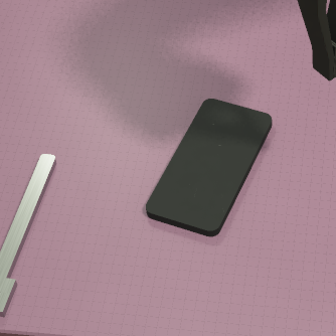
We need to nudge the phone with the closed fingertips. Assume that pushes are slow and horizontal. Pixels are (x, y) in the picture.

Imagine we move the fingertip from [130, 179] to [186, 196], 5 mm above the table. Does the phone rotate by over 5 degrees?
Yes.
